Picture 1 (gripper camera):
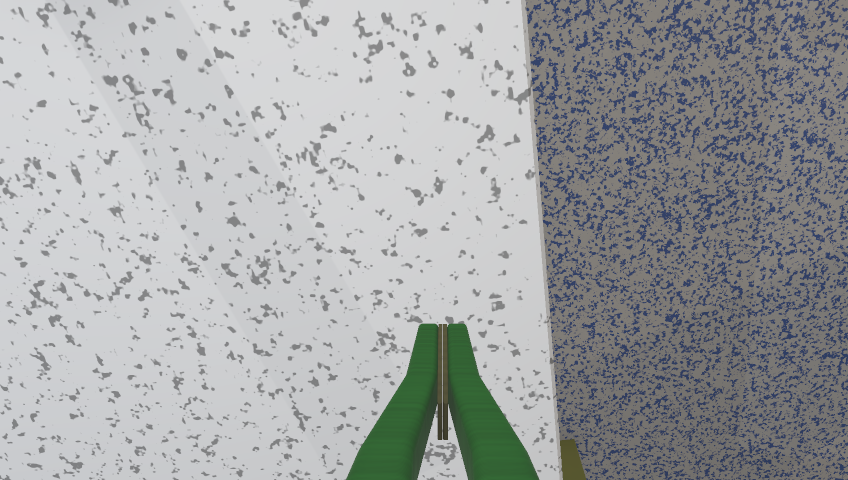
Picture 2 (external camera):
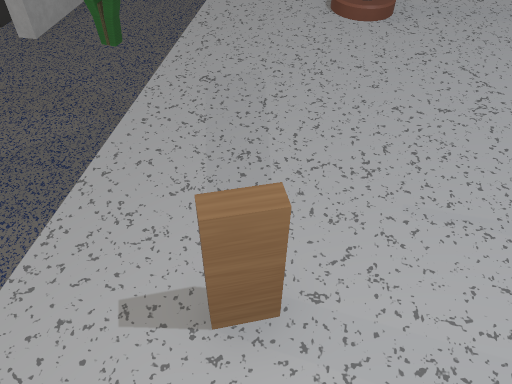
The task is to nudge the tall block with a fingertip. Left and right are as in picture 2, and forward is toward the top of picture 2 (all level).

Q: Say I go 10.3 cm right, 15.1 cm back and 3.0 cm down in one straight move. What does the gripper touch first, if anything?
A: The tall block
